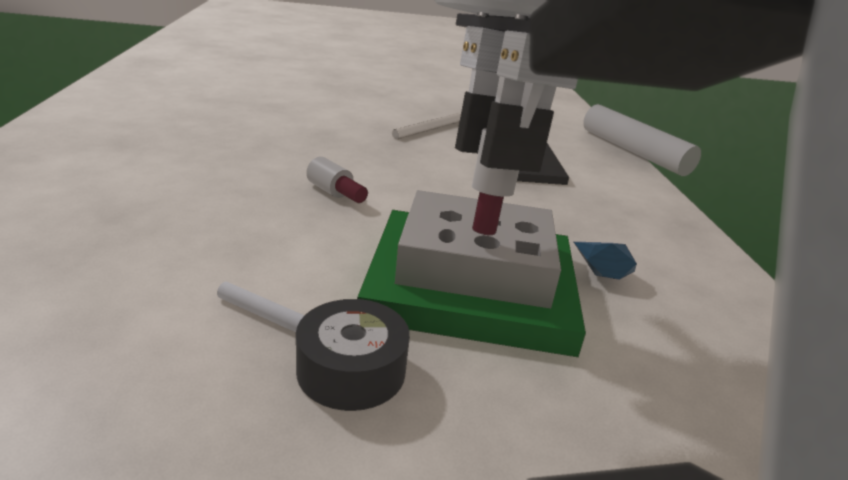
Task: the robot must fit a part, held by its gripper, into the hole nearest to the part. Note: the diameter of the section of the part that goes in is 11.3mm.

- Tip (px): [483, 231]
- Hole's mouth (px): [487, 241]
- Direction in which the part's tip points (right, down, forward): [-0.16, 0.93, 0.33]
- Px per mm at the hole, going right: 2.1
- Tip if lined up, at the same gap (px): [489, 229]
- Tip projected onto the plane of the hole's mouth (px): [481, 244]
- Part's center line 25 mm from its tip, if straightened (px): [492, 181]

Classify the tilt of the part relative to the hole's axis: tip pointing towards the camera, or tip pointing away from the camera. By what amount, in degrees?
Towards, 11°

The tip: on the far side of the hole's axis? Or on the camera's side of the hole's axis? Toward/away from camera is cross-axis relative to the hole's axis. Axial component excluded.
Camera's side

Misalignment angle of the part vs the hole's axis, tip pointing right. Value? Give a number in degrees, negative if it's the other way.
-2

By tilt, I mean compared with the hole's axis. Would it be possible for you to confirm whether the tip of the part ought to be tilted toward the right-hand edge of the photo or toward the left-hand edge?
It ought to be tilted toward the right-hand edge.
